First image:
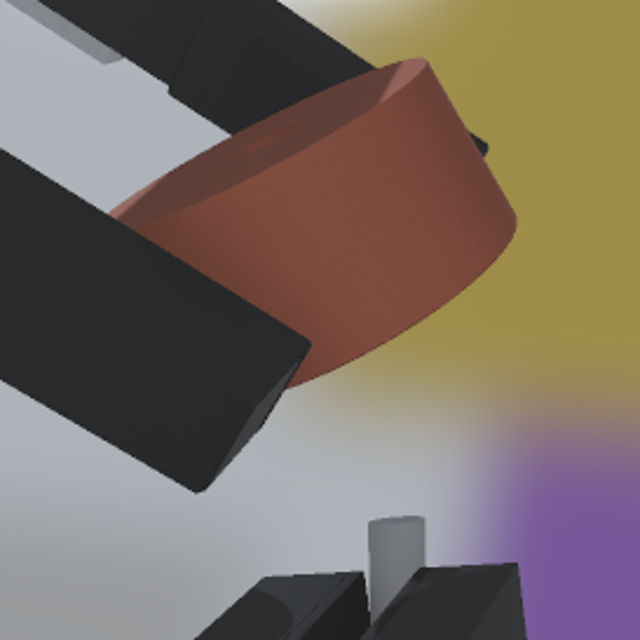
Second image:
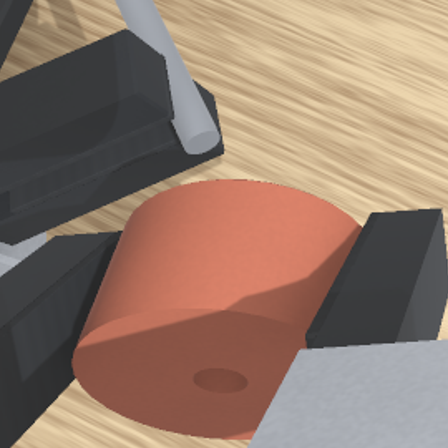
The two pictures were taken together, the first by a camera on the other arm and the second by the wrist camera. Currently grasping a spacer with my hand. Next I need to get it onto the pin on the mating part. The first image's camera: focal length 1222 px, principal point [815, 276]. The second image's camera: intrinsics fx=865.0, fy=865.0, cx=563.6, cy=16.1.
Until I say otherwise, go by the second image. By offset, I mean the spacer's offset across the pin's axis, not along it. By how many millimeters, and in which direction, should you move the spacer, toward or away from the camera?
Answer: 3.2 mm away from the camera

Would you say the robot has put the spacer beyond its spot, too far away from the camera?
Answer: No

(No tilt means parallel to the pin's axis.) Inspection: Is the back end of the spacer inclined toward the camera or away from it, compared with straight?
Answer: The back end is inclined 13° toward the camera.

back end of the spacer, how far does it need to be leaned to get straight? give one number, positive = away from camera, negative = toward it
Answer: +13°
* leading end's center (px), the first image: [366, 298]
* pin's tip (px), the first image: [396, 520]
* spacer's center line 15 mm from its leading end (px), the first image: [294, 187]
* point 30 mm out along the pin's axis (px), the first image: [390, 259]
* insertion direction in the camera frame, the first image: [0.04, 1.00, -0.05]
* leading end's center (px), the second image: [254, 254]
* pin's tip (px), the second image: [202, 142]
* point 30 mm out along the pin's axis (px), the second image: [270, 283]
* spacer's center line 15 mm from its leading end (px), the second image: [230, 342]
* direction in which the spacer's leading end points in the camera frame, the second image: [-0.04, -0.66, 0.75]
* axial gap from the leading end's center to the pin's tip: 25.7 mm
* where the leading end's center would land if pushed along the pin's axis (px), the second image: [196, 134]
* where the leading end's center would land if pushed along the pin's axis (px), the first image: [371, 520]

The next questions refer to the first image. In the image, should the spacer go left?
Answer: No

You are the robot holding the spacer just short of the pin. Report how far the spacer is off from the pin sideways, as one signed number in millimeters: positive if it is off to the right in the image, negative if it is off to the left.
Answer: -2.7 mm
